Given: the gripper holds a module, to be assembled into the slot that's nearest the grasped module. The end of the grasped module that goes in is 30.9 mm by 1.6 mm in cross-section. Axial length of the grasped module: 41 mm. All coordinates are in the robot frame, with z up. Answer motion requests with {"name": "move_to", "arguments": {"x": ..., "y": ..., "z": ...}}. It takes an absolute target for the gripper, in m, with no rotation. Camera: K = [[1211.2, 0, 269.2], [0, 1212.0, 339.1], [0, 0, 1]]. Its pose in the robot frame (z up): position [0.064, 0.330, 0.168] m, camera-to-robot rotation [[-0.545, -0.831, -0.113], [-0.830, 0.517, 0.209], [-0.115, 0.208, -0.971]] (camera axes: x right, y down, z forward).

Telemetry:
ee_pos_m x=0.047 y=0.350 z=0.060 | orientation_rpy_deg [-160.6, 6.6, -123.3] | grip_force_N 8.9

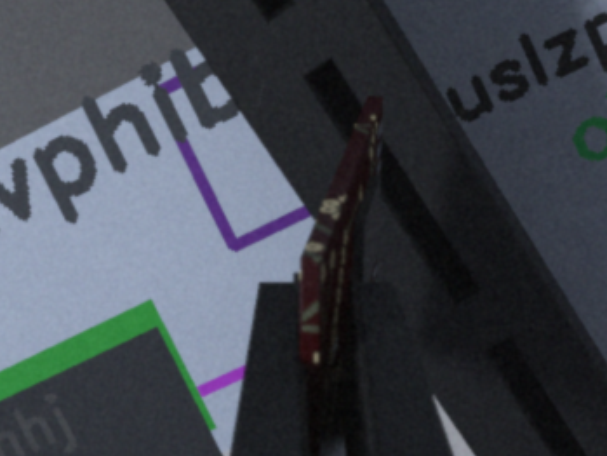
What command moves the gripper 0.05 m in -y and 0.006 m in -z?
{"name": "move_to", "arguments": {"x": 0.047, "y": 0.300, "z": 0.054}}
